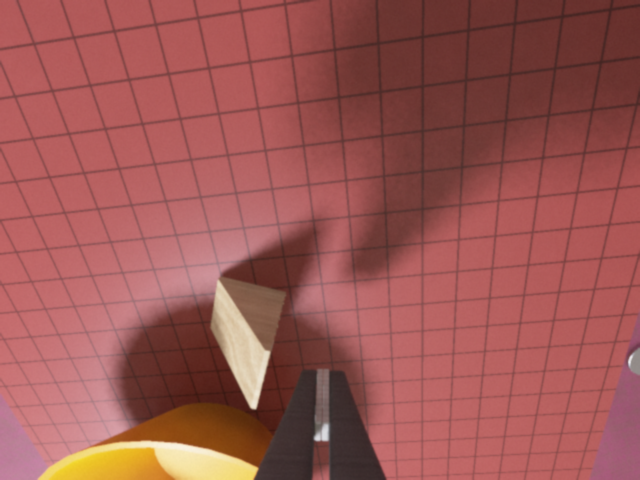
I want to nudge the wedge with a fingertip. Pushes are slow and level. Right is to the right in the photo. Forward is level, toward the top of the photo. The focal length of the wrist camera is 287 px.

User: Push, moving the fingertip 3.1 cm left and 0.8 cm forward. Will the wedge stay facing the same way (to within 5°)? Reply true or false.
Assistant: true

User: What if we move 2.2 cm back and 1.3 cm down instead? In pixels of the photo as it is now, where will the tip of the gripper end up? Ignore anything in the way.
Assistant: (323, 391)
